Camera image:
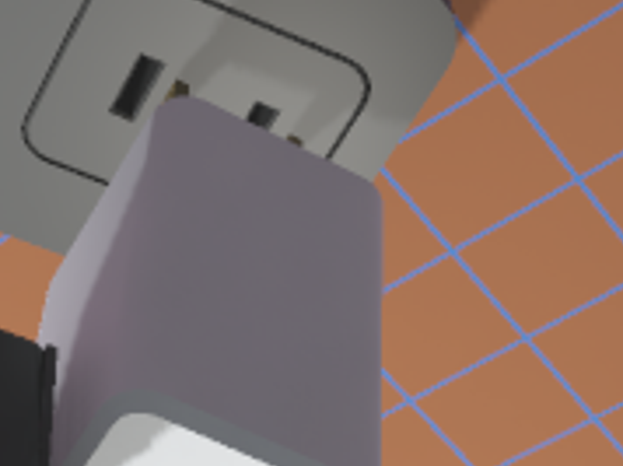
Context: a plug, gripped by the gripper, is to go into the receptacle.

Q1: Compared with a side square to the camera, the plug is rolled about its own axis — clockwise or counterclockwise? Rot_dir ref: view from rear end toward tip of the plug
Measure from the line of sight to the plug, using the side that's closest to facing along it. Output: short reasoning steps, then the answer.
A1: Across its tip, its midline runs from x=162, y=100 to x=287, y=160
Square to the camera, that would run from x=154, y=122 to x=296, y=139
So it's rolled about 22° clockwise
=> Clockwise
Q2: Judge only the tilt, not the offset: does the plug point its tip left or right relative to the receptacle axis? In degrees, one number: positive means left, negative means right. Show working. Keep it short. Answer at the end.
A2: Tip at x=225, y=130
30 mm back along its center line: x=202, y=318
If it were straight, that would be at x=231, y=323
The difference has a component of 28.6 px left
At about 11.36 px/mm, that's 28.6 / 11.36 = 2.5 mm
Its rear end leans asin(2.5 / 30) = 5° that way, so its tip points right
=> -5
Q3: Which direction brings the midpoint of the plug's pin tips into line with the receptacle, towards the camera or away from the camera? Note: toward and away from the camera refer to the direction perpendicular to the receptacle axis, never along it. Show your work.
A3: Tip at x=225, y=130, receptacle at x=194, y=111
Gap along the axis ≈ 1.6 mm
Pushed straight in, it lands at x=225, y=121
Its miss has a component of 10.8 px away from the camera
Scale that way ≈ 8.42 px/mm
Offset = 10.8 / 8.42 = 1.3 mm
=> Towards
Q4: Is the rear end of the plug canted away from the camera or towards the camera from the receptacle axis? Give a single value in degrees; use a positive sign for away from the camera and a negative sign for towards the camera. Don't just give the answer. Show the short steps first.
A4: If it were straight, the plug would be seen about 34° from end-on
It's seen about 33° from end-on
Its rear end leans 34 - 33 = 1° towards the camera, so its tip points away from the camera
=> -1
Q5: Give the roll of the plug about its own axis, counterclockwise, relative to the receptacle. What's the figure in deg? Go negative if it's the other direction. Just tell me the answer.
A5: -1
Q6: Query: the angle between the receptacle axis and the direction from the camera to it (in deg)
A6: 33 deg
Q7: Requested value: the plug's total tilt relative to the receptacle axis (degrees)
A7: 5 deg
